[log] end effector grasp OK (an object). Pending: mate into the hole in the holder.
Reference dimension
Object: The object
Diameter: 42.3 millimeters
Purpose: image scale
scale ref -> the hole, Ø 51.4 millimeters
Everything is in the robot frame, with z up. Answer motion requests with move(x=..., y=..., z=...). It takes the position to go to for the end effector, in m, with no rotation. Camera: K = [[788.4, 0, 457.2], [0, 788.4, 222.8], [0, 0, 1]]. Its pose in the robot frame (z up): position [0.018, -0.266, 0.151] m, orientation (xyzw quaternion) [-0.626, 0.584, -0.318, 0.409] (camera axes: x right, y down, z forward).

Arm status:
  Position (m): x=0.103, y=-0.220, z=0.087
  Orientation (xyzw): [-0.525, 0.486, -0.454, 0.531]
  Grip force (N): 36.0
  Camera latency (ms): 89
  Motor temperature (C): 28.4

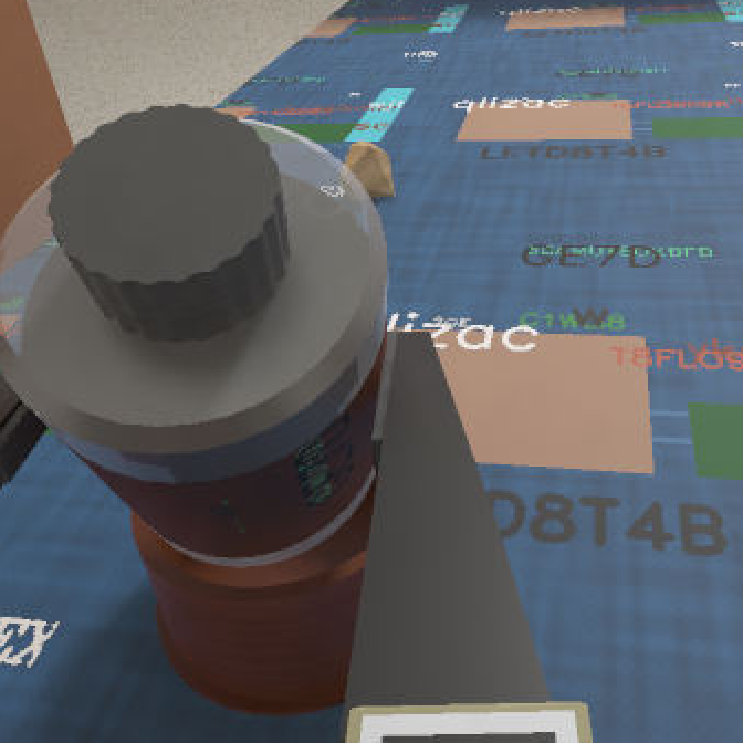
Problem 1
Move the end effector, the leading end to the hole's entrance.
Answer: move(x=0.111, y=-0.220, z=0.072)

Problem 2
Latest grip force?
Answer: 36.0 N
